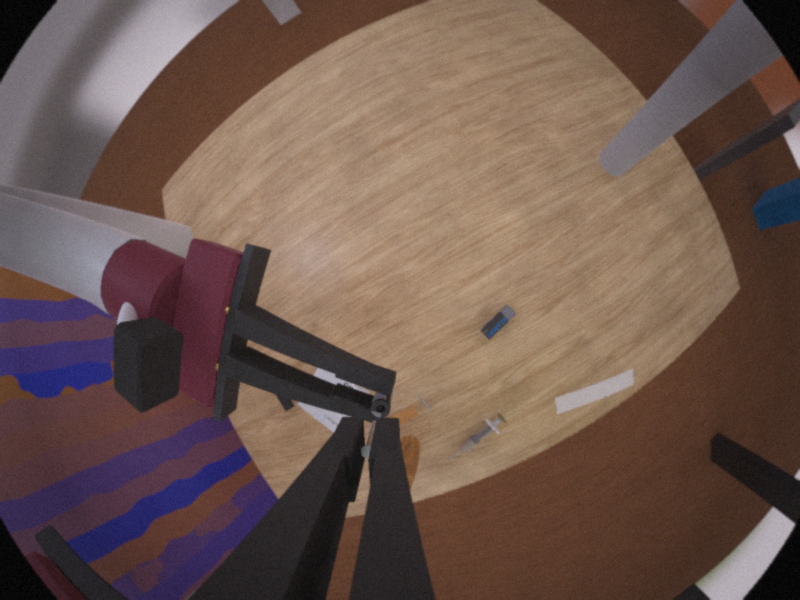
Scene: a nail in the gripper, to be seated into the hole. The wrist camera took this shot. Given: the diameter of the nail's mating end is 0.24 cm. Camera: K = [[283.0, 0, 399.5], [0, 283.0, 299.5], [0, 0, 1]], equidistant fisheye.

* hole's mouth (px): (380, 409)
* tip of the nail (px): (374, 420)
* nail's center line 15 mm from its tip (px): (371, 435)
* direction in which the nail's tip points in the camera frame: [0.00, 0.01, 1.00]
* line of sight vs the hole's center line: 26°
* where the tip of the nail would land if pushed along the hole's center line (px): (377, 409)
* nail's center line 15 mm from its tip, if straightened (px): (370, 437)

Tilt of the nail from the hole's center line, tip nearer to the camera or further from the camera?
further

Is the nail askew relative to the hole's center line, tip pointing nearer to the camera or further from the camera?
further

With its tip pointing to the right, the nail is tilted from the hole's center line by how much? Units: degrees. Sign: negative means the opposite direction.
0

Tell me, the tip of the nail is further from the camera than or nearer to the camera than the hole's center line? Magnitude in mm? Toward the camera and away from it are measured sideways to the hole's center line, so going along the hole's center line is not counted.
0.4 mm further

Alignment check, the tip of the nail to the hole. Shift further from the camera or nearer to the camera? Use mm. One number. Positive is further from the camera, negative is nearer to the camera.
-0.4
